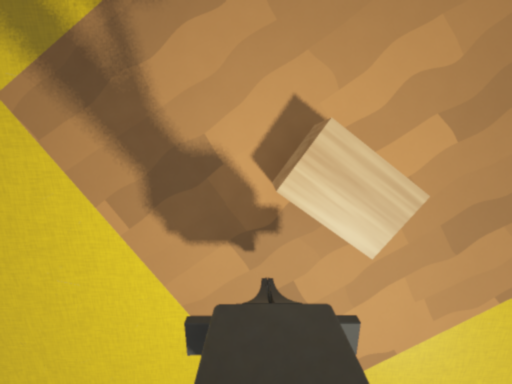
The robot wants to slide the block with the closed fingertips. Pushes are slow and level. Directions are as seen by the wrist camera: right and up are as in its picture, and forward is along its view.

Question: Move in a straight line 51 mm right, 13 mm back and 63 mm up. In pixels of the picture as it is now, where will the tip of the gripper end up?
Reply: [332, 209]

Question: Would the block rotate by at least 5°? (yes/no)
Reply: no
